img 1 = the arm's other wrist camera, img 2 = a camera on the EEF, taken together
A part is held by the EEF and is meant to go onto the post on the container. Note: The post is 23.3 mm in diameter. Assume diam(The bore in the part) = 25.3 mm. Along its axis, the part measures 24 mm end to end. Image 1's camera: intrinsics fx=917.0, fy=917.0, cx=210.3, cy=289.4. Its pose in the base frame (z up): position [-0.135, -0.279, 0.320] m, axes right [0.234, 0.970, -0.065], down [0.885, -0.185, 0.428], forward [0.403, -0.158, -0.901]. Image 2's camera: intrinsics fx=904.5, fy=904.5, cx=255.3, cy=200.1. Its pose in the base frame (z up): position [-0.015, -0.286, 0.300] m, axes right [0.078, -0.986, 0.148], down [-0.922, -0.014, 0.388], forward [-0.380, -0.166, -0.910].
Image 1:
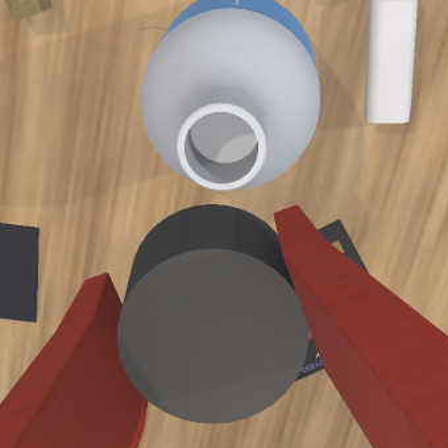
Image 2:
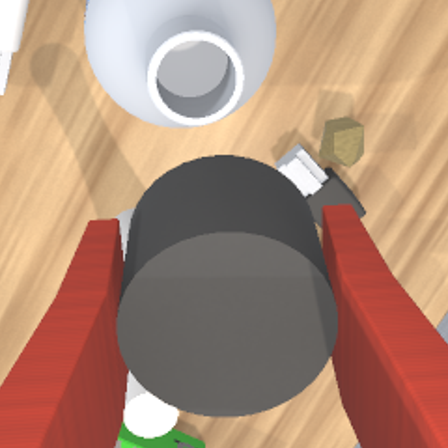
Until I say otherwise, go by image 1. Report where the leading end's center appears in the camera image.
(212, 283)

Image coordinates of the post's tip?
(221, 148)

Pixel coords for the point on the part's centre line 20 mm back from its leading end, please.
(212, 329)

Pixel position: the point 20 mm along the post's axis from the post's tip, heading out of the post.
(216, 172)

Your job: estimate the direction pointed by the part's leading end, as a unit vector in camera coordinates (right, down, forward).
[0.00, -0.36, 0.93]

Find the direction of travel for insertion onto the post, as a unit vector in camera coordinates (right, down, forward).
[0.07, -0.43, 0.90]

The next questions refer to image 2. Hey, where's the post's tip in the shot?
(196, 79)

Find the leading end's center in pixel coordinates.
(222, 240)

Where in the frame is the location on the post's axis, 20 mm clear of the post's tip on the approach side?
(204, 104)

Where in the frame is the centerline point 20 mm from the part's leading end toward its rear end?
(227, 313)

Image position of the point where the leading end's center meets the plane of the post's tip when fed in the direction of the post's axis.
(180, 84)

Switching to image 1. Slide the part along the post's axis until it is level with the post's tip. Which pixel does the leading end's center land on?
(233, 140)

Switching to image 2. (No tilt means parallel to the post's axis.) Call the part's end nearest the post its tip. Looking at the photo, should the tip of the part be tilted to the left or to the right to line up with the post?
To the left.

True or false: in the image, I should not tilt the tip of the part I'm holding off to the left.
False

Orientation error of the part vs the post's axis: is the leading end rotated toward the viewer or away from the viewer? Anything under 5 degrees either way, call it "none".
none

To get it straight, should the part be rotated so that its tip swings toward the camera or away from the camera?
Away from the camera
